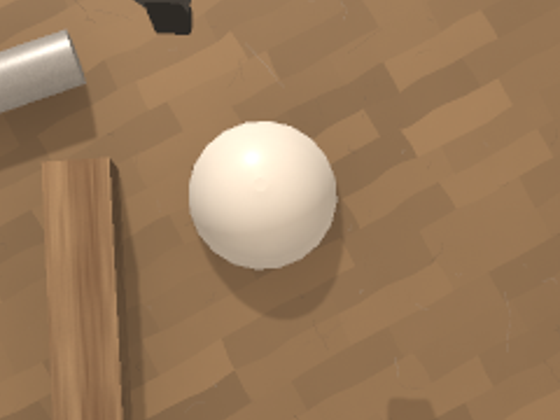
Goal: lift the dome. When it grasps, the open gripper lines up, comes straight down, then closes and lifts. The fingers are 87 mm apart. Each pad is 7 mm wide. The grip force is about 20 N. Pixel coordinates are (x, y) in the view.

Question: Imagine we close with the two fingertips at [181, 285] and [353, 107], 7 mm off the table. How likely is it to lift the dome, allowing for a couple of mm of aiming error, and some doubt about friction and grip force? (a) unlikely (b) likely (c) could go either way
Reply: b
